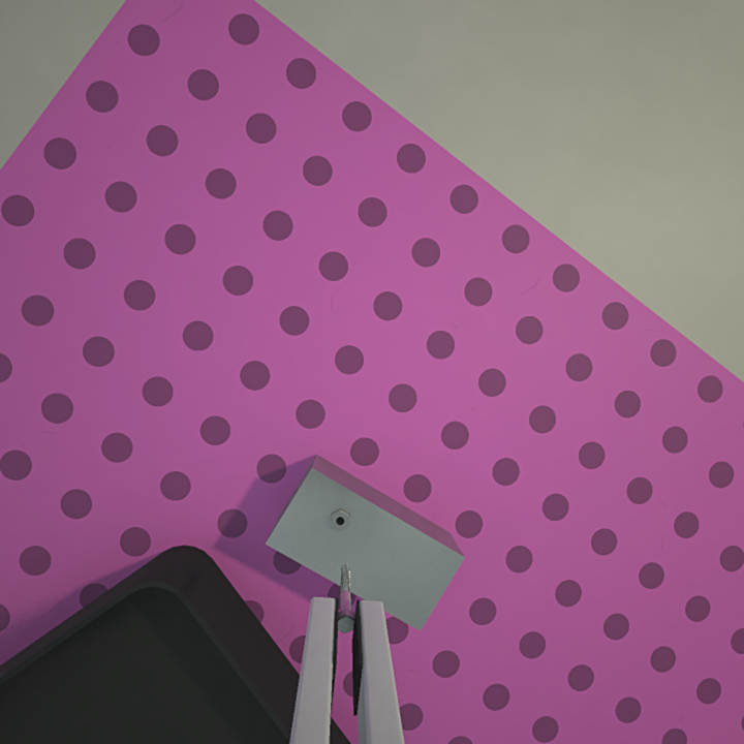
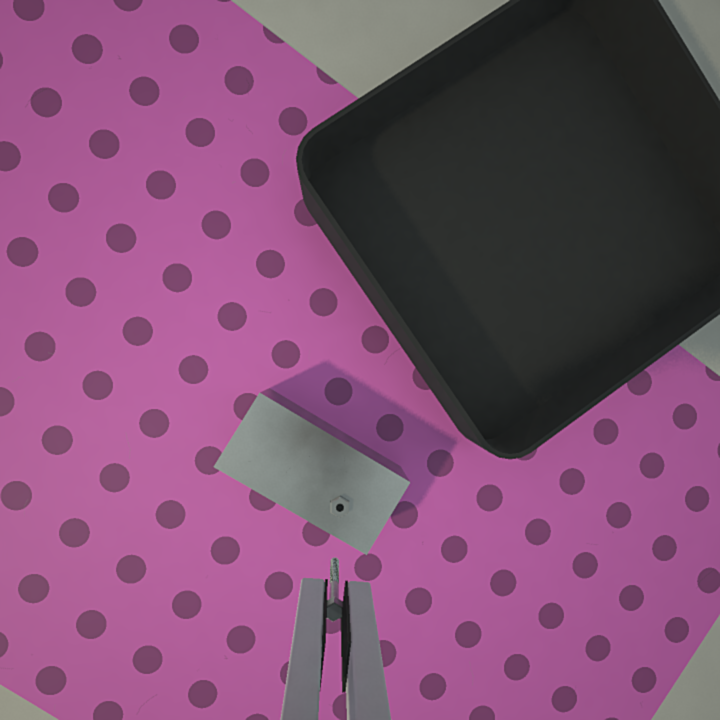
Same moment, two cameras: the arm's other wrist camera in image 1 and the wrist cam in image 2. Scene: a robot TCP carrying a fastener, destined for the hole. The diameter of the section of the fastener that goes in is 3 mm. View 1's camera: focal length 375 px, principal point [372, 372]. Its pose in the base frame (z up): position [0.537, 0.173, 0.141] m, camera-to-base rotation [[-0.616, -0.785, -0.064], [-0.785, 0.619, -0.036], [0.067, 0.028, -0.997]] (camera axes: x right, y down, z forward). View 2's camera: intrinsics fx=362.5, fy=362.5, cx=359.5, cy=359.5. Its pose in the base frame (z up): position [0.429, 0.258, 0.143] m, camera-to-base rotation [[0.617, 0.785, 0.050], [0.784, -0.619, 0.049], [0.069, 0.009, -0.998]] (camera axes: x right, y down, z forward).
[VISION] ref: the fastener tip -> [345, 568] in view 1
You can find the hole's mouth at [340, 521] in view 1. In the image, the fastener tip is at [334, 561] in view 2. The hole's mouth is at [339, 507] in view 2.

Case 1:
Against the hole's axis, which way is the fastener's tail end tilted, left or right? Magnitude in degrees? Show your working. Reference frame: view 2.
Leading end at [334, 561]
20 mm back along its center line: [334, 599]
If it were straight, that would be at [334, 600]
The difference has a component of 0.7 px left
At about 3.51 px/mm, that's 0.7 / 3.51 = 0.2 mm
Its tail end leans asin(0.2 / 20) = 1° that way, so its leading end points right
Final answer: left, 1°
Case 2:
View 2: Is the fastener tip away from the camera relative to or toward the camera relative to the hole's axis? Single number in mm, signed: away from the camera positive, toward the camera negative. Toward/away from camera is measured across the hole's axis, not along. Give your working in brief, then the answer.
View 2: leading end at [334, 561], hole at [339, 507]
View 1: leading end at [345, 568], hole at [340, 521]
Let g be the gap along the axis, d the offset away from view 2's camera, and s the offset to the right in view 2
s ≈ -2.4 mm
In view 2 it looks 16.9 mm out along the axis: 0.39 g + 0.92 d + 0.02 s = 16.9
In view 1 it looks 14.5 mm out along the axis: 0.39 g - 0.92 d + 0.05 s = 14.5
Solving: g = 40.5 mm, d = 1.3 mm
Final answer: +1.3
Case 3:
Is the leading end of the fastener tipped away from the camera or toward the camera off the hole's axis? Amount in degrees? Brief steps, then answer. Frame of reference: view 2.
If it were straight, the fastener would be seen about 29° from end-on
It's seen about 28° from end-on
Its tail end leans 29 - 28 = 1° toward the camera, so its leading end points away from the camera
Final answer: away, 1°
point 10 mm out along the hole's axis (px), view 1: [339, 531]
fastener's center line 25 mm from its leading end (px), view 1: [345, 622]
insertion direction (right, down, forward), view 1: [-0.07, -0.03, 1.00]
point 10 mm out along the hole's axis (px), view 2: [340, 517]
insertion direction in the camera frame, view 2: [-0.07, -0.01, 1.00]
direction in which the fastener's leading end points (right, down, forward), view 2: [-0.06, 0.02, 1.00]
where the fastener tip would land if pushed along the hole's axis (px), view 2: [334, 511]
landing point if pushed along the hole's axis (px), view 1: [345, 517]
